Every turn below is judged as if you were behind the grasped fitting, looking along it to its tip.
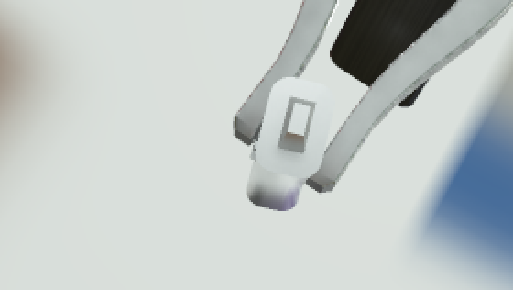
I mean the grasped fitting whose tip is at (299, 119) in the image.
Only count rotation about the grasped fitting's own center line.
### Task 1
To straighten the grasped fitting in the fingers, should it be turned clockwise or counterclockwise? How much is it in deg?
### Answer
Counterclockwise, 21°
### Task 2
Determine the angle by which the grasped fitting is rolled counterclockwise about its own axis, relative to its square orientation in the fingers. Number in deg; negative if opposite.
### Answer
-21
